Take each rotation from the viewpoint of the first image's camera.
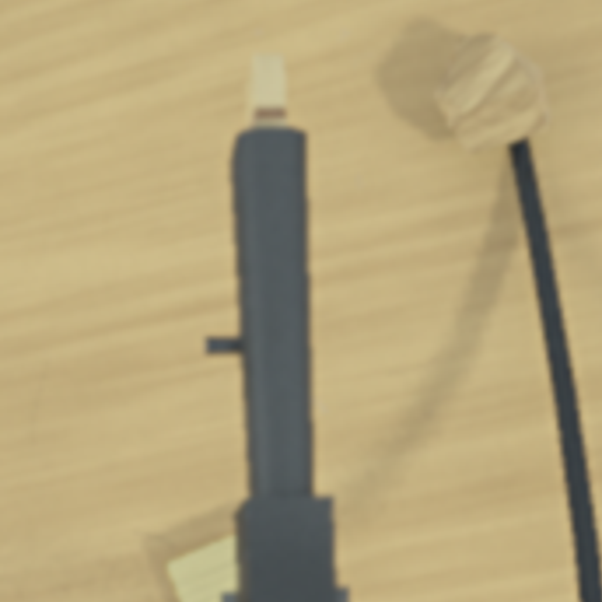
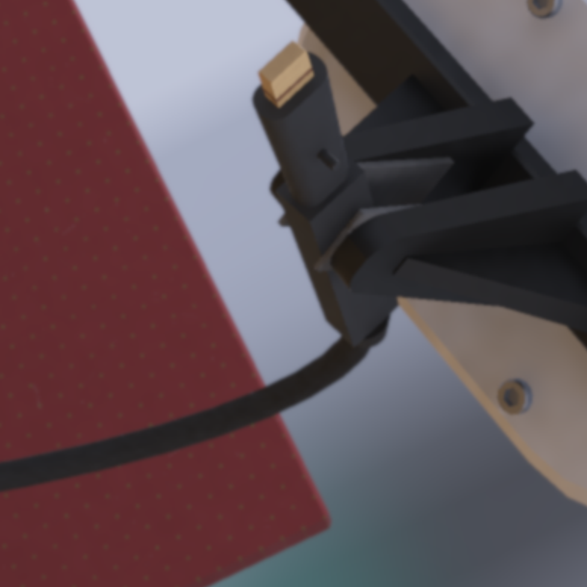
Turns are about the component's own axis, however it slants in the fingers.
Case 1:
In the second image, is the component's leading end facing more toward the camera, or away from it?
Toward
